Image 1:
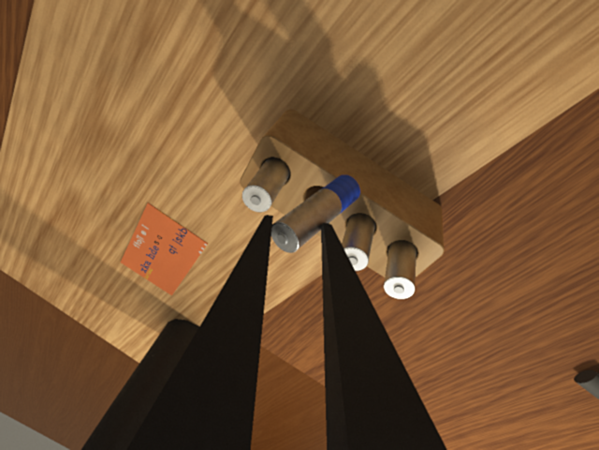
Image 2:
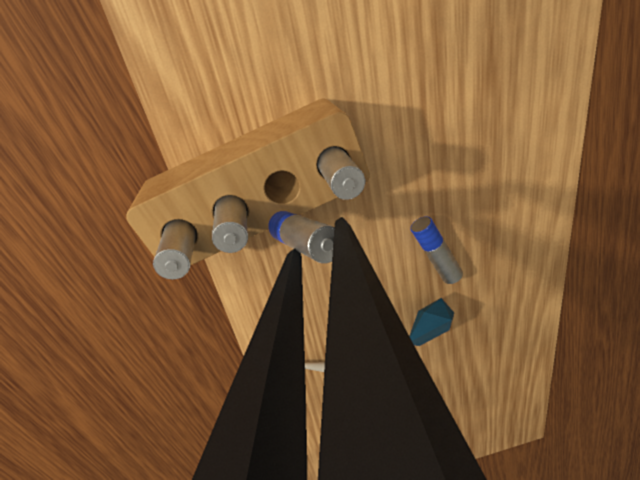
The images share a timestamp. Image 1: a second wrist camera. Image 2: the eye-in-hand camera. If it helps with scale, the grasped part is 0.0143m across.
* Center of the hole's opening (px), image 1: (318, 199)
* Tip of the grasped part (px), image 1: (347, 188)
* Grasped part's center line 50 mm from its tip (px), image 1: (283, 238)
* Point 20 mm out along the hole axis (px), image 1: (309, 221)
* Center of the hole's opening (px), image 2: (282, 187)
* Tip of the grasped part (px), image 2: (282, 225)
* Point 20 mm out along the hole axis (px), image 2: (287, 204)
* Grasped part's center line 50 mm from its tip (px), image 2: (326, 244)
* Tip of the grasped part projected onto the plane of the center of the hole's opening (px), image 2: (281, 223)
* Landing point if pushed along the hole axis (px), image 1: (348, 185)

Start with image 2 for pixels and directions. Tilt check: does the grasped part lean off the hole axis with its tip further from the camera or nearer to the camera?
Further

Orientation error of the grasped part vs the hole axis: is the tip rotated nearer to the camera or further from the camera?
Further

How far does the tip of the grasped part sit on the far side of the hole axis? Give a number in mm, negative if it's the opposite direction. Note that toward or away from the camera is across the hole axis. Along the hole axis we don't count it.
17.6

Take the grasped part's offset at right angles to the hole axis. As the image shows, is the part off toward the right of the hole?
No

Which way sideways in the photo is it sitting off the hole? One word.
left

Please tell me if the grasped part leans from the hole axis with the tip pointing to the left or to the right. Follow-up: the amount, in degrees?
Left, 16.6 deg

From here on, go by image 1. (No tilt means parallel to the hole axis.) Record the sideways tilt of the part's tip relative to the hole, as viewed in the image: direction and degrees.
Right, 20.5°

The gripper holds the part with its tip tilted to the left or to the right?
The tip is tilted to the right.

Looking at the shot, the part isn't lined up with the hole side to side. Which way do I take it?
Left

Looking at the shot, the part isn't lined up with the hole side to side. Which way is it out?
Right
